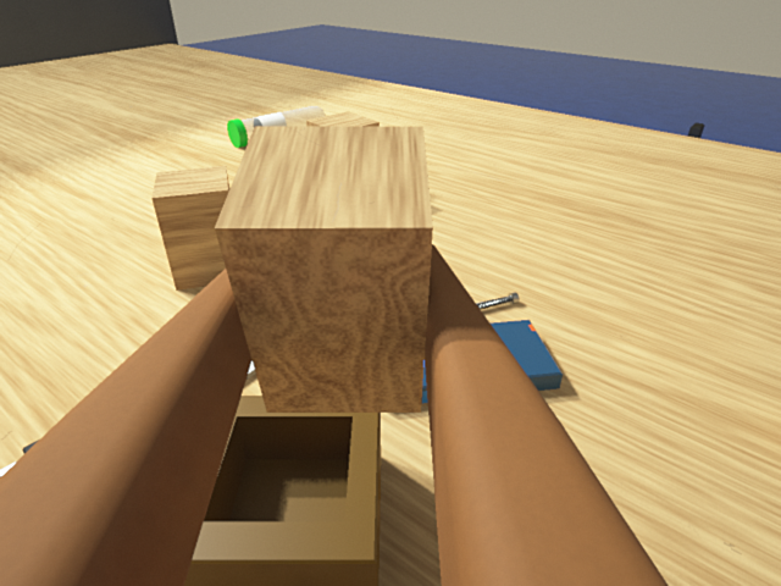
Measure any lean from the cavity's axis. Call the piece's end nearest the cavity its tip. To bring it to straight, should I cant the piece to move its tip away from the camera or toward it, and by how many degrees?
Tip toward the camera, 10°

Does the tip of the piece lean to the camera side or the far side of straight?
It leans to the far side, by 10°.

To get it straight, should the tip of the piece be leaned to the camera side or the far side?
Lean it 10° to the camera side.

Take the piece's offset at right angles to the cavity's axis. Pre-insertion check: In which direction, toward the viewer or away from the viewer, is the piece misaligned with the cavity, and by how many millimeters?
Away from the viewer, 0.8 mm

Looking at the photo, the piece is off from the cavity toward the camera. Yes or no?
No

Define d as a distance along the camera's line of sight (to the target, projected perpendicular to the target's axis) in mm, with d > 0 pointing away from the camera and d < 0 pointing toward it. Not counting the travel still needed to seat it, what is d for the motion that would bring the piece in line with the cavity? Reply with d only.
-0.8

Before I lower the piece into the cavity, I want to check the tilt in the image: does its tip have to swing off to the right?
No

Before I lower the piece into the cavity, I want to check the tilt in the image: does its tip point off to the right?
Yes

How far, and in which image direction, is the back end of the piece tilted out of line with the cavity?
2° to the left

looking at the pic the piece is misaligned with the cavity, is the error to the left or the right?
to the right
